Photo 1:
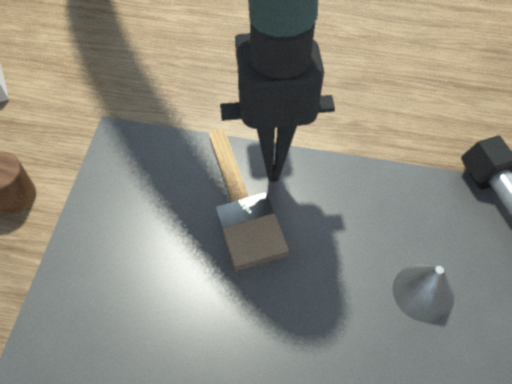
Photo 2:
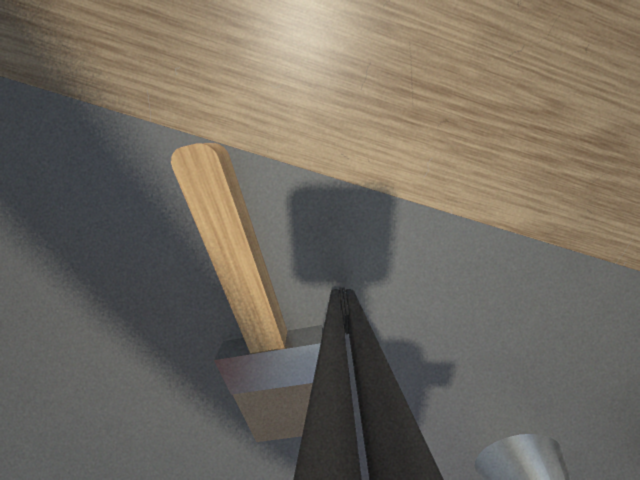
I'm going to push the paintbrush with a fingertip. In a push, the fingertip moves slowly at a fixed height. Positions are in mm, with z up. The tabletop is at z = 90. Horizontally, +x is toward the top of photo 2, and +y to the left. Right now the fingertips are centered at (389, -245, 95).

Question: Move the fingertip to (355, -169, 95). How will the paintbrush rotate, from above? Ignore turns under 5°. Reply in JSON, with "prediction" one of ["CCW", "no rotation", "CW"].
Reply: {"prediction": "CCW"}
